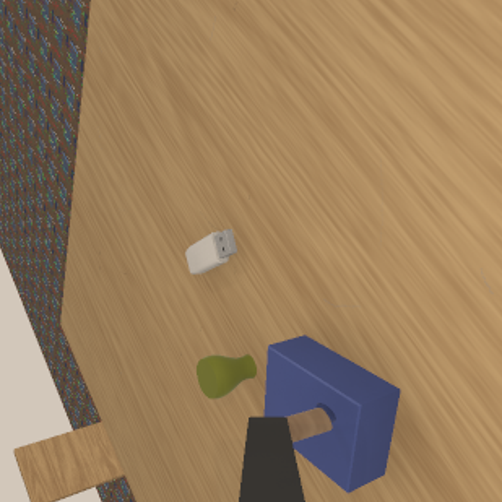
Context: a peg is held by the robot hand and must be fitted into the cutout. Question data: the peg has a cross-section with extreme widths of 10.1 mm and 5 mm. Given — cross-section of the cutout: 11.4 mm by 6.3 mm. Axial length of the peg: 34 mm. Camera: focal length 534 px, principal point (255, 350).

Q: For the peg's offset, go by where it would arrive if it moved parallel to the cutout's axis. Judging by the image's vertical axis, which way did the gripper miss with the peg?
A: Down
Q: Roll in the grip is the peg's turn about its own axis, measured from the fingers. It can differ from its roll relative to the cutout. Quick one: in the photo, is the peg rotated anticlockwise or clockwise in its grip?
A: It's rotated clockwise in its grip.
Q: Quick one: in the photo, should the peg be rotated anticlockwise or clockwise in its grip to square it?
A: It should be rotated anticlockwise in its grip.
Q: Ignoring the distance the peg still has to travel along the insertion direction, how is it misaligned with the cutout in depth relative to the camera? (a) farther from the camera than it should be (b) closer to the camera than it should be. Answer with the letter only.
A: b
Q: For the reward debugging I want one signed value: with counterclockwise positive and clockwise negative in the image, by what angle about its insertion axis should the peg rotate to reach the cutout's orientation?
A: 28.8°
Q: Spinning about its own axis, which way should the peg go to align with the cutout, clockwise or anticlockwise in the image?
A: It should go anticlockwise.
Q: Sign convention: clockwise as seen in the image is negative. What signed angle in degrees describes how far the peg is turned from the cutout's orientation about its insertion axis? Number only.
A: -28.8
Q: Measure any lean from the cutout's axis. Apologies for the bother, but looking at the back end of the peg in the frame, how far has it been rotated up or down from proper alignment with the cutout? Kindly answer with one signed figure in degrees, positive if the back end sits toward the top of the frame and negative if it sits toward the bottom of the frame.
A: +3.6°
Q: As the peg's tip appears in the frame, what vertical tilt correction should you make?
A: Tip tilted up
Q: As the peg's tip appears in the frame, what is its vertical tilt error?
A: Tip tilted down
